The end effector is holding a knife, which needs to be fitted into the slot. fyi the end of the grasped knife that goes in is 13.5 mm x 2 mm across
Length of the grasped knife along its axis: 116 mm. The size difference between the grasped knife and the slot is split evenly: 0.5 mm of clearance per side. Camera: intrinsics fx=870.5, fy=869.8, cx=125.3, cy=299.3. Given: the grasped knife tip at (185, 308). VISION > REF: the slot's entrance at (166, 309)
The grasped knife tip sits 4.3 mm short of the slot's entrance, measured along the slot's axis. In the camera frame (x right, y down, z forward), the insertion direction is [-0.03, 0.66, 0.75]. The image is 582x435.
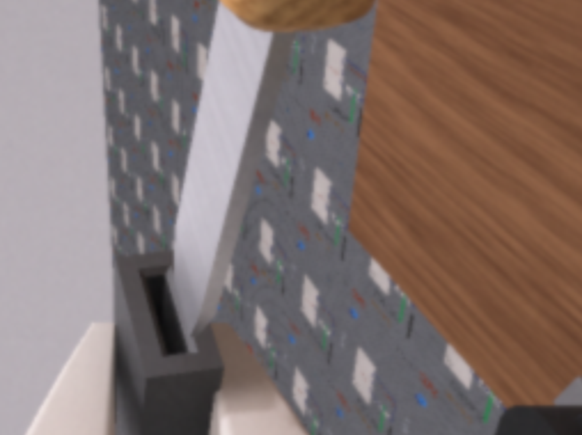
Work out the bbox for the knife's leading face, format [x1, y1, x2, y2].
[174, 281, 197, 337]

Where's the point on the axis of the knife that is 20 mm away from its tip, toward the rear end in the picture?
(210, 205)

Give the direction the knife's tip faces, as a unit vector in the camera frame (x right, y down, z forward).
[-0.08, 0.59, 0.80]

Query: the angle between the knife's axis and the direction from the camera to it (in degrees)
37°

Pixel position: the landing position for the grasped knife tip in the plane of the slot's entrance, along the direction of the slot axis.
(183, 329)

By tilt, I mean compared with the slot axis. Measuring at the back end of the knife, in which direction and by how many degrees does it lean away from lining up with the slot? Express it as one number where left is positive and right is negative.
-4°

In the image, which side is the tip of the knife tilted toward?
Left

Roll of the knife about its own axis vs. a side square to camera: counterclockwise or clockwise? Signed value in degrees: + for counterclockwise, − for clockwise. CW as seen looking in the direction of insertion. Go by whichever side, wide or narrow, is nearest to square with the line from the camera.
+24

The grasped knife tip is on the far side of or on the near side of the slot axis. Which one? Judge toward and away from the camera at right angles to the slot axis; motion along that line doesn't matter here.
near side

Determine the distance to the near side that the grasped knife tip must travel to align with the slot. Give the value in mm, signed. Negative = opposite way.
-3

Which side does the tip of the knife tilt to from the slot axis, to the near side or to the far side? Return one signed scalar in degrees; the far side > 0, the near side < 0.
+5

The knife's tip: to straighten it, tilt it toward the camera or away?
Toward, by 5°.
